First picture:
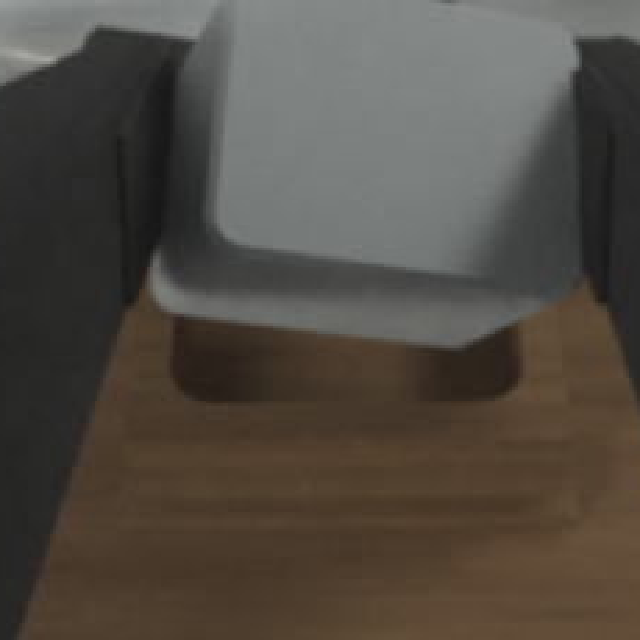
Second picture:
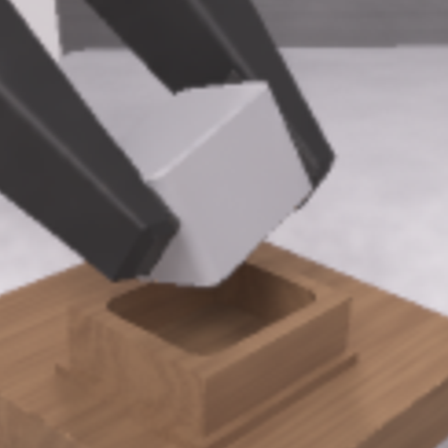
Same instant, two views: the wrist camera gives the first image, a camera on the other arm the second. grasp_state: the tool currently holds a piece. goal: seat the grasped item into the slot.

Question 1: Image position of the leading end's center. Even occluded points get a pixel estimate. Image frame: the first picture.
(325, 203)

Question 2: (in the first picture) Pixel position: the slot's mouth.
(347, 277)

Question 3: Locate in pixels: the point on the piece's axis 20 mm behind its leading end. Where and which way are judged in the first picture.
(393, 141)

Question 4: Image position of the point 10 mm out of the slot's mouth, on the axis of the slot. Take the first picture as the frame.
(346, 224)

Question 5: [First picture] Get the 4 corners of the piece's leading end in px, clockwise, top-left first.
(182, 65), (472, 116), (469, 344), (154, 305)

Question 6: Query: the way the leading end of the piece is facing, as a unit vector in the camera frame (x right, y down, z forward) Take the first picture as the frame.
[-0.32, 0.41, 0.85]

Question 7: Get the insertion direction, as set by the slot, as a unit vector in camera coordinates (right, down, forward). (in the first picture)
[0.01, 0.70, 0.72]

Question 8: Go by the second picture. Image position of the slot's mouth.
(213, 300)

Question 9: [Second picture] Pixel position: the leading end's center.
(222, 234)

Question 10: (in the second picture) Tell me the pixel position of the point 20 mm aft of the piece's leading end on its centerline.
(179, 146)

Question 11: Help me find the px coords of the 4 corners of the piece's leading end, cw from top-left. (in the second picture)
(131, 279), (229, 189), (314, 189), (215, 288)

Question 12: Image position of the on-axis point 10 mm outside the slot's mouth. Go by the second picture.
(215, 255)

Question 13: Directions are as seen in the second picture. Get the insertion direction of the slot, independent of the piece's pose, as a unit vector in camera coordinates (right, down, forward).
[-0.07, 0.88, 0.47]

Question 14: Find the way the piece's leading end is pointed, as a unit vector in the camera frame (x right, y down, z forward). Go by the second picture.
[0.38, 0.78, 0.49]

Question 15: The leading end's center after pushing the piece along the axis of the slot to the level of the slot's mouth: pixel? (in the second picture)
(220, 296)

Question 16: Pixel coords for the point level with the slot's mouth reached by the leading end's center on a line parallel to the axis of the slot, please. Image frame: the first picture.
(328, 279)

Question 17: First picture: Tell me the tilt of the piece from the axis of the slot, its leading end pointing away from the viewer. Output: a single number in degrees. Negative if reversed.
20

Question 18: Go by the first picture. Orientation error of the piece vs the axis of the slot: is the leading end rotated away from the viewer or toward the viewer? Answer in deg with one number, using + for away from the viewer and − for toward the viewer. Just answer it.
20

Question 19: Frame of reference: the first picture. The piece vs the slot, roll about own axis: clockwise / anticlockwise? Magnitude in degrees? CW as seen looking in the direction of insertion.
0 degrees

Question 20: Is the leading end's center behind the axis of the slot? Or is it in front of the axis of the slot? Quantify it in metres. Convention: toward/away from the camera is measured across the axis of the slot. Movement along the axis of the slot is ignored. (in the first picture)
in front, 0.0001 m

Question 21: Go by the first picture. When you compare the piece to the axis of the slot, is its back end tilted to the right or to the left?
right

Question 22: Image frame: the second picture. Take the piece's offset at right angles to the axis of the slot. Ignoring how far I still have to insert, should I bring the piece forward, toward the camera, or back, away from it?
I should bring it forward.

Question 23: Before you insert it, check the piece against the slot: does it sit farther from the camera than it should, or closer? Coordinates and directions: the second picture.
Farther
